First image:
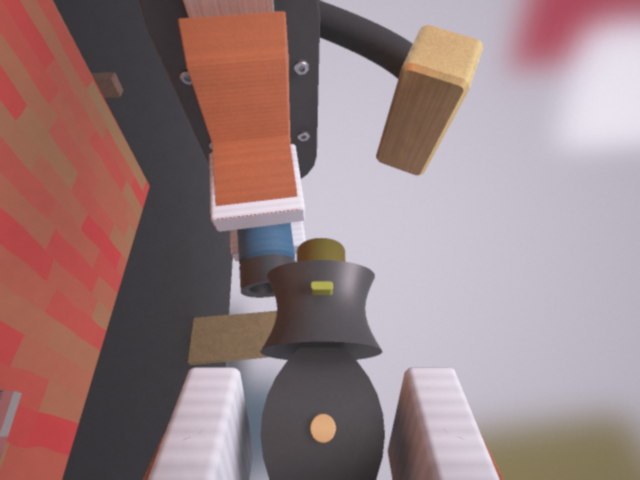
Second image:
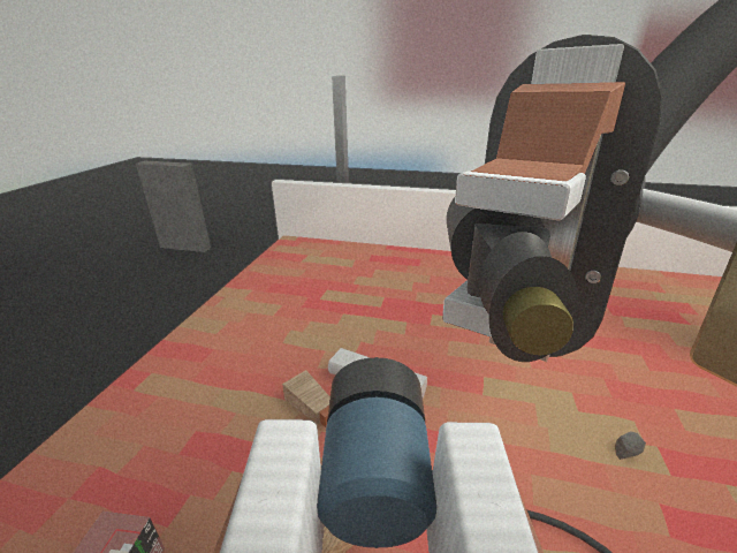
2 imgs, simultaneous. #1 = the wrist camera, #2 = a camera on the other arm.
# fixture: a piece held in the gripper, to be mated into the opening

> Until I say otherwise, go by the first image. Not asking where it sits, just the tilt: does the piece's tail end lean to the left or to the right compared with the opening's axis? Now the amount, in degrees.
9° left
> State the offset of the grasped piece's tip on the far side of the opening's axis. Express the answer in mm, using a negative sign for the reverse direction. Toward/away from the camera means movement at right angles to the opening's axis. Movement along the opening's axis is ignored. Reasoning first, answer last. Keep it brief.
The first image: tip at (320, 249), opening at (270, 289)
The second image: tip at (541, 330), opening at (376, 390)
Let g be the gap along the axis, d the offset away from the first image's camera, and s the offset to the right in the first image
s ≈ 14.0 mm
In the first image it looks -7.4 mm out along the axis: 0.96 g + 0.28 d - 0.02 s = -7.4
In the second image it looks 29.1 mm across the axis (right is positive): -1.0 d + 0.01 s = 29.1
Solving: g = 1.0 mm, d = -29.0 mm
Answer: -29.0
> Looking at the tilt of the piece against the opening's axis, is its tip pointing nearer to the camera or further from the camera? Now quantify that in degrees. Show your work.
If it were straight, the piece would be seen about 68° from end-on
It's seen about 60° from end-on
Its tail end leans 68 - 60 = 8° nearer to the camera, so its tip points further from the camera
Answer: 8° further
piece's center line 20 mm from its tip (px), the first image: (321, 340)
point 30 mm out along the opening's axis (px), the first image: (280, 399)
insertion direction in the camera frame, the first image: [-0.15, -0.90, 0.40]
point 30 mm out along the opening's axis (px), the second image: (375, 300)
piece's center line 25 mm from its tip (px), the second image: (513, 275)
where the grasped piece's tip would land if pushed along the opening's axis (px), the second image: (544, 334)
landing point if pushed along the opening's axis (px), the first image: (320, 245)
